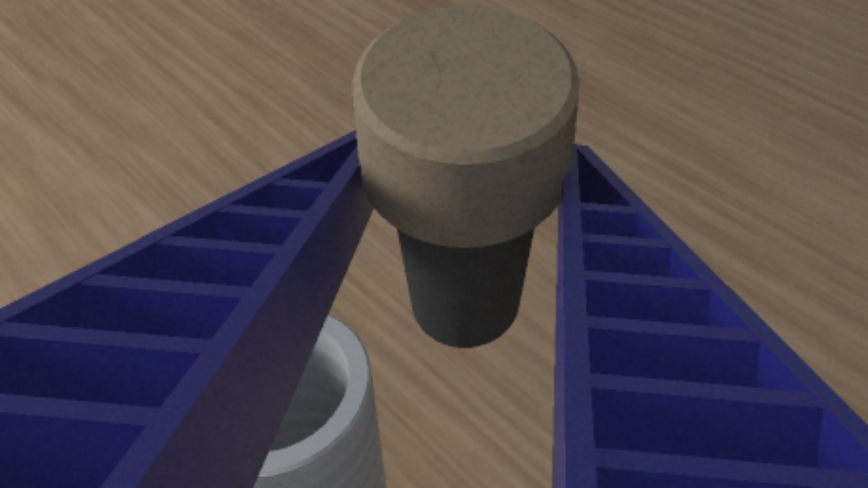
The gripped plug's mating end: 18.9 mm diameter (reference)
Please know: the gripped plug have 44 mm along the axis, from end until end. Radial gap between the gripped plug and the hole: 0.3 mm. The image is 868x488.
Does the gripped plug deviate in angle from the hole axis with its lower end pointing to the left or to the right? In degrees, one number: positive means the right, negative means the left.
-1.2
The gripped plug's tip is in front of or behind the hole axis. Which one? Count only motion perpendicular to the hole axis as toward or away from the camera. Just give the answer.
Behind
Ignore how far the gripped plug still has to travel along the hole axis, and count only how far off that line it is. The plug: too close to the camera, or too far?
Too far
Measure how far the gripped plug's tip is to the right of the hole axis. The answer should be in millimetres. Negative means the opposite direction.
27.0
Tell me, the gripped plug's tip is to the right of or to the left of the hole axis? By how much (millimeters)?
27.0 mm right
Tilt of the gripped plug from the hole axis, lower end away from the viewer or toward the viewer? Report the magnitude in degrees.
7.1° away
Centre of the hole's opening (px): [274, 383]
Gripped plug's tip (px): [465, 298]
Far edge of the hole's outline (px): [273, 325]
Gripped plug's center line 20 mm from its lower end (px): [466, 205]
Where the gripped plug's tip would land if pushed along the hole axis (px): [466, 304]
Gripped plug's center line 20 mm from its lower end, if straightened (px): [459, 192]
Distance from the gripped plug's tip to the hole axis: 27.8 mm
